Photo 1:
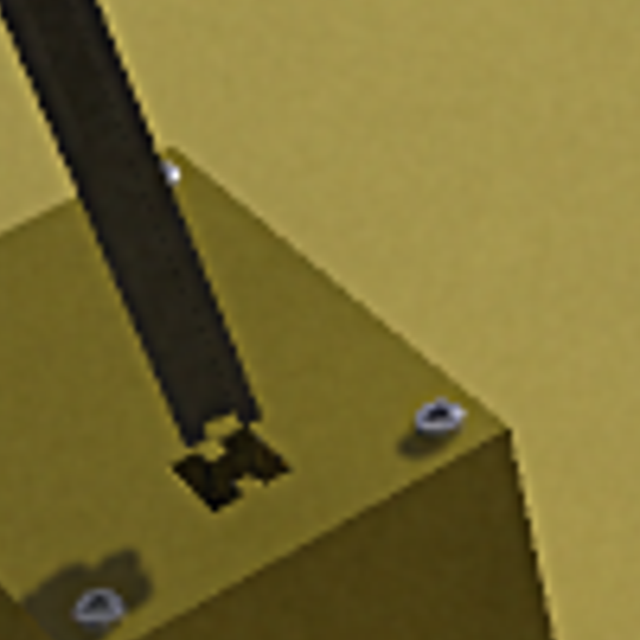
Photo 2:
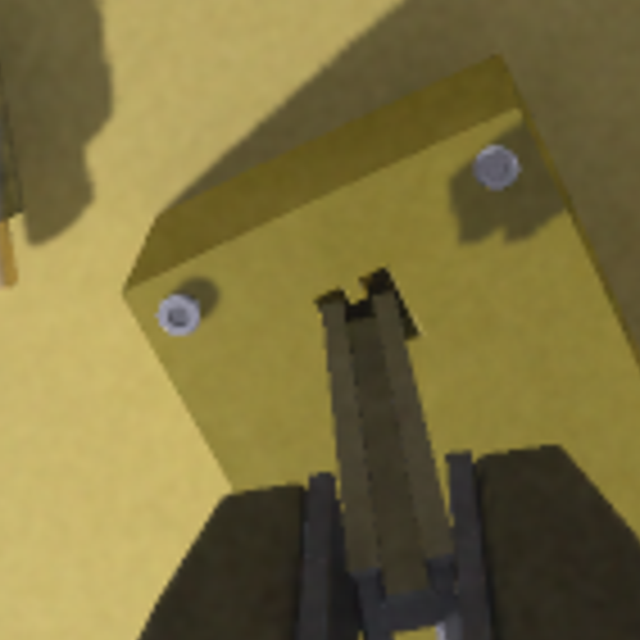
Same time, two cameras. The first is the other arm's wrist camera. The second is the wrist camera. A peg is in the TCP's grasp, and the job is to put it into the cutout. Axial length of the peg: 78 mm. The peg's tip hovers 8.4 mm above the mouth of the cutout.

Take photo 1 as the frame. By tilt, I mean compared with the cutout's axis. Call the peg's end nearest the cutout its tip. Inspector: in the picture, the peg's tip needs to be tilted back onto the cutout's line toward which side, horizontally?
Left
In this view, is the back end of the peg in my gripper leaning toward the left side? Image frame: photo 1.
Yes
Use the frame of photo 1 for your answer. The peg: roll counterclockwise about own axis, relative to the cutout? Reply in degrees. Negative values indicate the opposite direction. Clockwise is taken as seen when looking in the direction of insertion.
-16
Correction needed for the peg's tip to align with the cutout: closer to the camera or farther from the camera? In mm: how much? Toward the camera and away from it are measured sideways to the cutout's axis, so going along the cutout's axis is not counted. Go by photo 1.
Farther, 1.0 mm
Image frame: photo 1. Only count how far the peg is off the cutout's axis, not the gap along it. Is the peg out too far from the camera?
No
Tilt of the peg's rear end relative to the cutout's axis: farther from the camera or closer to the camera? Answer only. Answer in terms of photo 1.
Closer
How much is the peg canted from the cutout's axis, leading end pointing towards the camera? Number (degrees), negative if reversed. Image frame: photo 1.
-2
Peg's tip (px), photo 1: [215, 412]
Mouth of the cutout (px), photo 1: [229, 467]
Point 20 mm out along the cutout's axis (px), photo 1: [183, 319]
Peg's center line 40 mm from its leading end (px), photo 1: [88, 103]
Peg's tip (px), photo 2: [363, 331]
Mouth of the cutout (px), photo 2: [368, 317]
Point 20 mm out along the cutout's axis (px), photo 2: [365, 373]
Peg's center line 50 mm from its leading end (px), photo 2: [390, 485]
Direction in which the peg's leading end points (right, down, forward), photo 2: [0.01, -0.48, 0.88]
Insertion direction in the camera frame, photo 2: [0.07, -0.52, 0.85]
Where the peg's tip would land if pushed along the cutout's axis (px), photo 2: [364, 309]
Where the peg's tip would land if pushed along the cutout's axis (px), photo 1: [234, 472]
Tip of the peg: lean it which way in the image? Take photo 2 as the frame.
Right
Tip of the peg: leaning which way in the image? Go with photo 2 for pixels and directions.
Left
